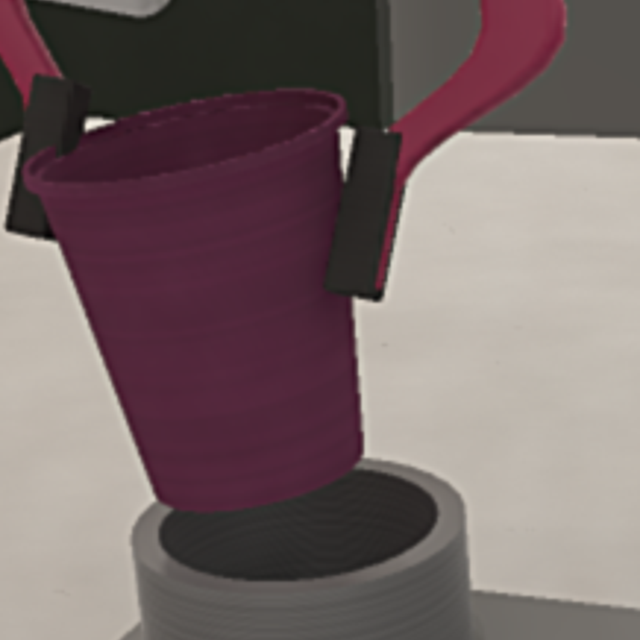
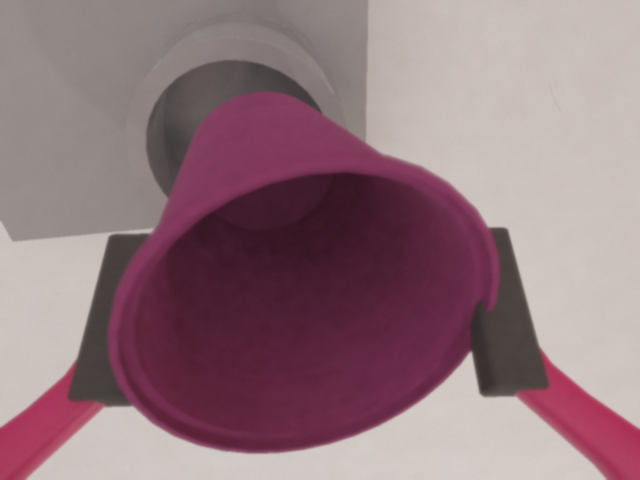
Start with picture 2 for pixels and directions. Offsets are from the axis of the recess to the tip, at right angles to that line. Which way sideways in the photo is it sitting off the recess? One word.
right
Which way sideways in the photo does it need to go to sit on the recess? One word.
left
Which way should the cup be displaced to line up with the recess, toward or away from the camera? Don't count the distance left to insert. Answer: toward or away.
away
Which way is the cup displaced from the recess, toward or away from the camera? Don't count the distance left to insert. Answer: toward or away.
toward
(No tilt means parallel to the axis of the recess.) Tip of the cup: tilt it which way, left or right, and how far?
8° to the right
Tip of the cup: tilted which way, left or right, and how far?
8° to the left
